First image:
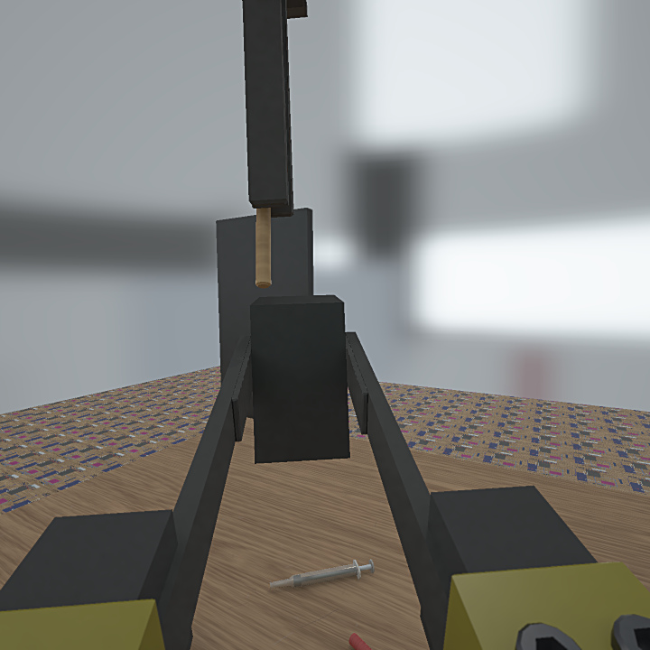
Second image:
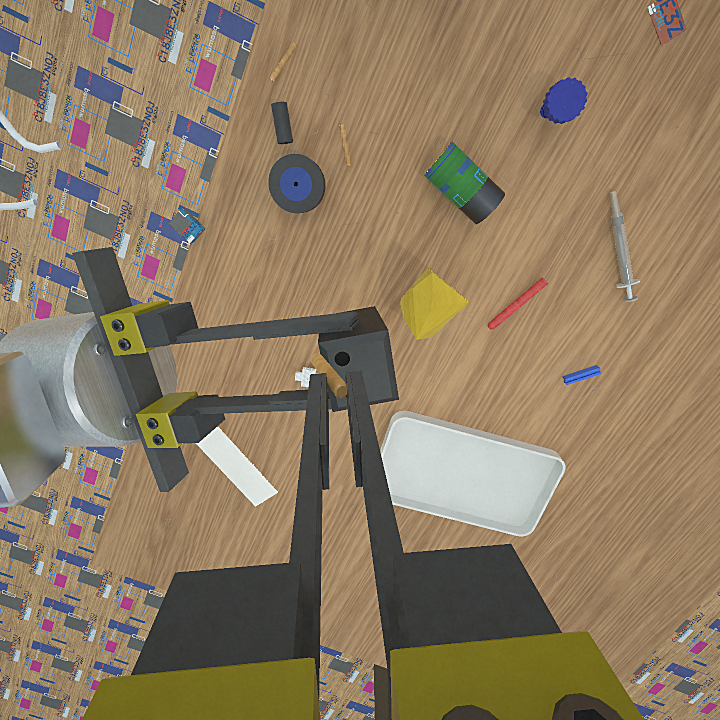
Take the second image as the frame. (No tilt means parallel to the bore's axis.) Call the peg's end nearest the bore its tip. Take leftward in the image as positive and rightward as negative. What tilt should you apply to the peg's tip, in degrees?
-13°

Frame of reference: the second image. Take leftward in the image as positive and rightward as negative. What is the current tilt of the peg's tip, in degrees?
13°

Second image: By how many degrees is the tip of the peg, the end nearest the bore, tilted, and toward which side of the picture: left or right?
13° to the left

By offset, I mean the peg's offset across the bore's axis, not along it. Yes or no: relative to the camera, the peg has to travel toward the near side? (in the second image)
No

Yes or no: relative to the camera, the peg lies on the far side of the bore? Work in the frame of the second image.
No

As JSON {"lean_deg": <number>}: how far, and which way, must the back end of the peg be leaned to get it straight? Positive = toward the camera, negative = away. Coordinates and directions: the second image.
{"lean_deg": -2}

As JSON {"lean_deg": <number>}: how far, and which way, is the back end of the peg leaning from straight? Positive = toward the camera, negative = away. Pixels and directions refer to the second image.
{"lean_deg": 2}

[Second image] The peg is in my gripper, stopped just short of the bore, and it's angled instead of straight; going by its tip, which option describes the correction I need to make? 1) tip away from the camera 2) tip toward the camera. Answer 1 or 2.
2

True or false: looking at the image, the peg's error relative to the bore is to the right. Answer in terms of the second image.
False

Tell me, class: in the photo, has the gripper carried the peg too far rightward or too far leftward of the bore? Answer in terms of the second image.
It has carried it too far leftward.
